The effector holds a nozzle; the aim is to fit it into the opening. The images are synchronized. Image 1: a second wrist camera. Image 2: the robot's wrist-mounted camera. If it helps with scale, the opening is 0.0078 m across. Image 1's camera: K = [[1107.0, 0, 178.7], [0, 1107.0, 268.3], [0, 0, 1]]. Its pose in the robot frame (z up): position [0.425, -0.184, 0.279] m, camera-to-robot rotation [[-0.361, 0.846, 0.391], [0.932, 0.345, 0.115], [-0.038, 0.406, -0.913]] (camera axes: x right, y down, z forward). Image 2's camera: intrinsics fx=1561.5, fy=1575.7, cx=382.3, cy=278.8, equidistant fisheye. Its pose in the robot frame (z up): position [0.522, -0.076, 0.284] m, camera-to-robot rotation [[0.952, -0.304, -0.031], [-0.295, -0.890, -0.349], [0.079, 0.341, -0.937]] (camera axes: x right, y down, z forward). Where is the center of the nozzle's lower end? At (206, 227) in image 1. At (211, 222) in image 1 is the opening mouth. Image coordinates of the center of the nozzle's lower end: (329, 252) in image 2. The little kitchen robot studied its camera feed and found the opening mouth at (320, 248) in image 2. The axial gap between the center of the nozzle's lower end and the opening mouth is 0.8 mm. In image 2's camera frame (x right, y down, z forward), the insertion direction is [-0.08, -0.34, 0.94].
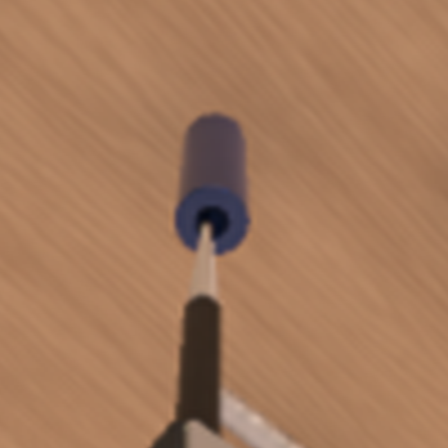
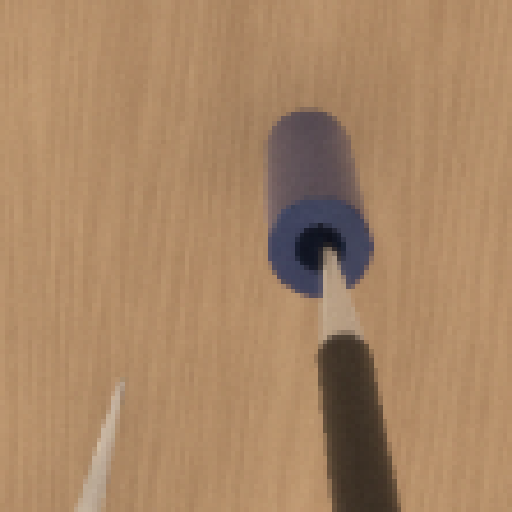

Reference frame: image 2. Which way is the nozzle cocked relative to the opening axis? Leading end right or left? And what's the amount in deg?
0°
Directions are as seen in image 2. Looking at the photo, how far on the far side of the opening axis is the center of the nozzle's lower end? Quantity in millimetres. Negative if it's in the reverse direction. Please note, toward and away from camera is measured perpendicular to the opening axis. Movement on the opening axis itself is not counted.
0.5
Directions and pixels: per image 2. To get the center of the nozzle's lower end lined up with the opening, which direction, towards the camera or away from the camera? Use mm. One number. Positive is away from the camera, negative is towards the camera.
-0.5
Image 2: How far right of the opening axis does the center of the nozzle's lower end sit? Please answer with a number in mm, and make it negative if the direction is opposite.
1.3
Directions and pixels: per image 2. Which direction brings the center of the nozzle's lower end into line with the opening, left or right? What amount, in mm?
1.3 mm left
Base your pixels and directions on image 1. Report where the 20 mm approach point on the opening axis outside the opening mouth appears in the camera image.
(210, 259)
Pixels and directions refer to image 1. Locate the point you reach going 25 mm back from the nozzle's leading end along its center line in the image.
(204, 275)
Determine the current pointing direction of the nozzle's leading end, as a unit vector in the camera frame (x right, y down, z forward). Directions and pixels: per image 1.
[0.04, -0.41, 0.91]
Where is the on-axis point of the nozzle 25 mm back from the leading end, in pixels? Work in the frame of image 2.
(337, 311)
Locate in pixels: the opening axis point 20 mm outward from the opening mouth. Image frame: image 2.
(325, 294)
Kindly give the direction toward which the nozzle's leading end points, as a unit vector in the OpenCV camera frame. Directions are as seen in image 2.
[-0.08, -0.34, 0.94]
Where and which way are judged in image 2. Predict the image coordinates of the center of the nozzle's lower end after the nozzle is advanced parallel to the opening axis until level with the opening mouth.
(329, 250)
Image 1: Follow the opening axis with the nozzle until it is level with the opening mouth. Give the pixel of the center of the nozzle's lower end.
(206, 225)
